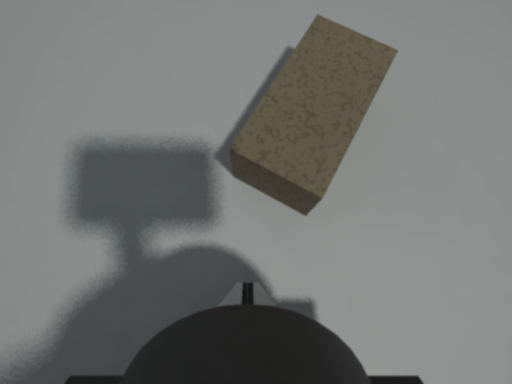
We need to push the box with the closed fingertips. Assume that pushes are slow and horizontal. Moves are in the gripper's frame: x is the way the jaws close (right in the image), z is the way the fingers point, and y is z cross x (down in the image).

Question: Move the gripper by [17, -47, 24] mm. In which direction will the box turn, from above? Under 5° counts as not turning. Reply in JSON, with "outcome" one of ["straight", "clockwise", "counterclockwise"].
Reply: {"outcome": "straight"}
